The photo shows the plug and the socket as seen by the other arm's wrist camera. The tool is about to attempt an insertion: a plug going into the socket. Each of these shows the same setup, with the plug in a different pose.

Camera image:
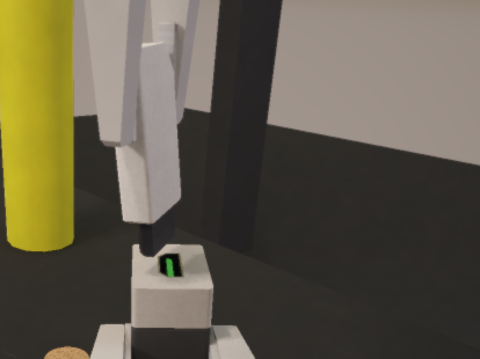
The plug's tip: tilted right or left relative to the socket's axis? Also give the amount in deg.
Right, 6°
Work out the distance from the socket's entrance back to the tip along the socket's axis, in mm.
5.7 mm

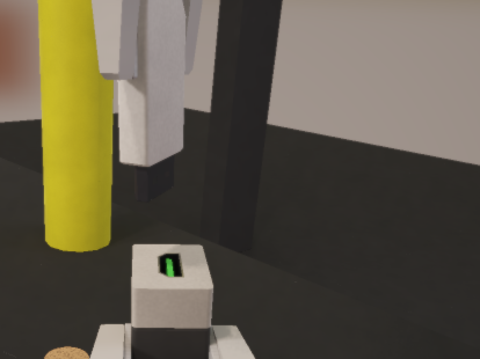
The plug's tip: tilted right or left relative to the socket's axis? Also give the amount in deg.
Right, 1°
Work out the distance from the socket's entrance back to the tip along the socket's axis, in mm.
16.9 mm

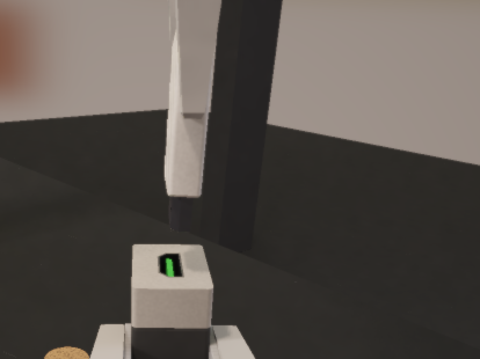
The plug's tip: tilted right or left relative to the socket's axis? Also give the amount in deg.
Left, 2°
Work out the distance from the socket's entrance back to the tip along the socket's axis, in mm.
10.9 mm

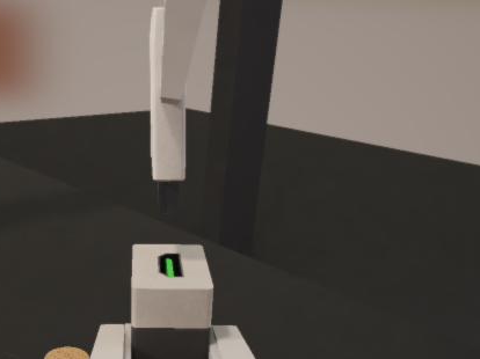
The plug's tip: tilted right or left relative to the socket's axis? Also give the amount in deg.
Right, 2°
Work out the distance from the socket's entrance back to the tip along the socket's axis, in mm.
12.8 mm

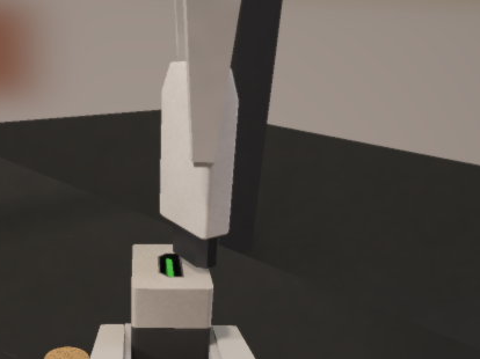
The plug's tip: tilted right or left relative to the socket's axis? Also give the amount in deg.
0°
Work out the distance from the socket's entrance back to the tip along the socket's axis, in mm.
1.8 mm

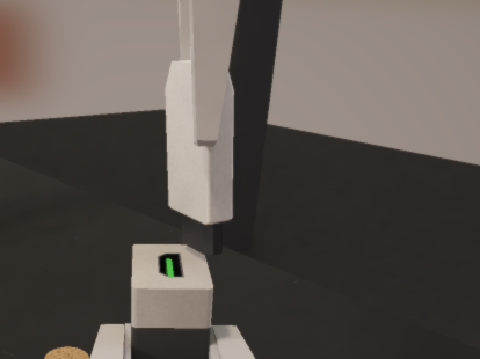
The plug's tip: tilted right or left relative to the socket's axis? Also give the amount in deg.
Right, 4°
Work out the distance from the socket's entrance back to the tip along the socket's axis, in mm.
2.0 mm

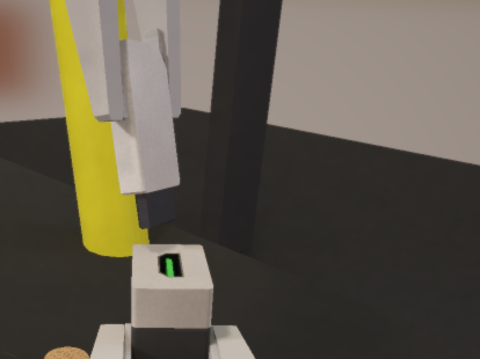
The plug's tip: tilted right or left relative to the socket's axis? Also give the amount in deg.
Right, 9°
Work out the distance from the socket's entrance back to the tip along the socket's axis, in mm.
6.2 mm

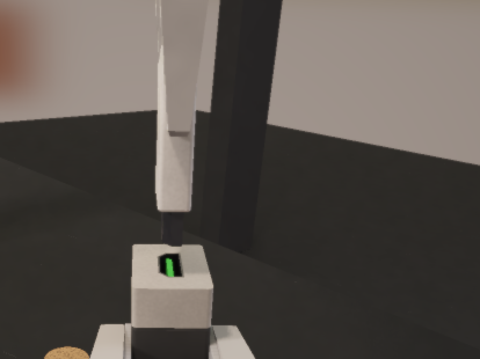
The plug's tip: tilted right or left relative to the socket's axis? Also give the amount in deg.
0°
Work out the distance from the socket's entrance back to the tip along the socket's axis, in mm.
7.4 mm
